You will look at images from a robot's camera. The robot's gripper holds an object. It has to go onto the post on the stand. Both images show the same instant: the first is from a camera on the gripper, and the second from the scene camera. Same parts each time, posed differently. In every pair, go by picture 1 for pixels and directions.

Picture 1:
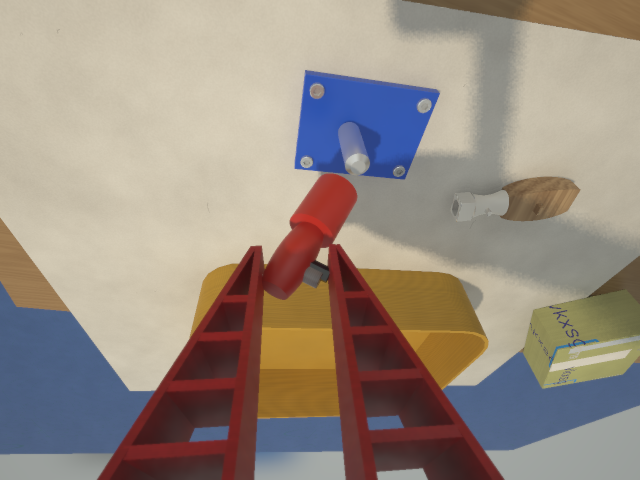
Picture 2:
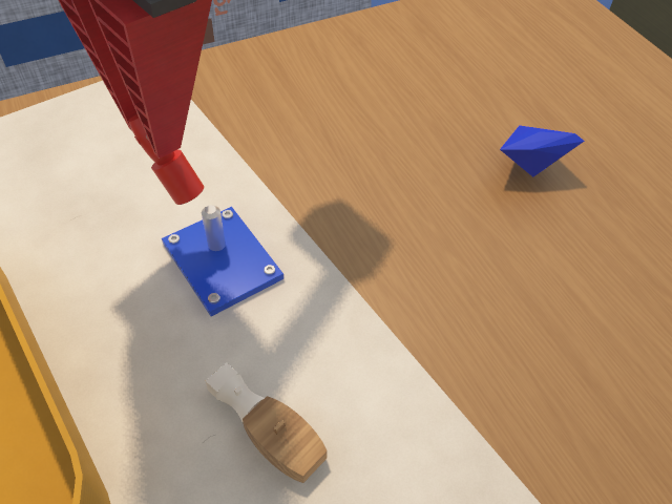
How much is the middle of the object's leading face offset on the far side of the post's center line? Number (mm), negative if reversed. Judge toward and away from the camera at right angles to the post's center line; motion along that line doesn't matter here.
+3
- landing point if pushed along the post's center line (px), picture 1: [334, 179]
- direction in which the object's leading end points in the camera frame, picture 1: [0.44, -0.73, 0.53]

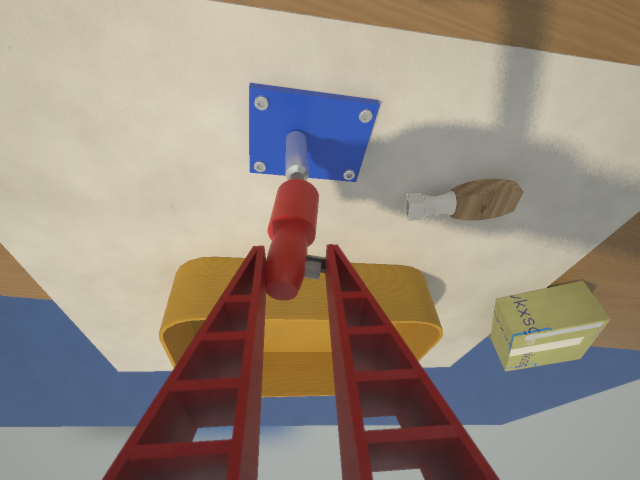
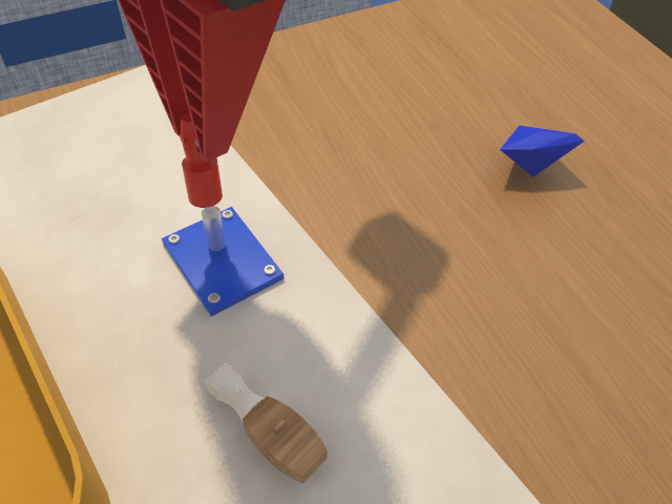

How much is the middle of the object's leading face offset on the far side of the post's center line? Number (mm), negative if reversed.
+1
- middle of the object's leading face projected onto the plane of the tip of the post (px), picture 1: [297, 180]
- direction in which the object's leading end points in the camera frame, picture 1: [0.05, -0.69, 0.72]
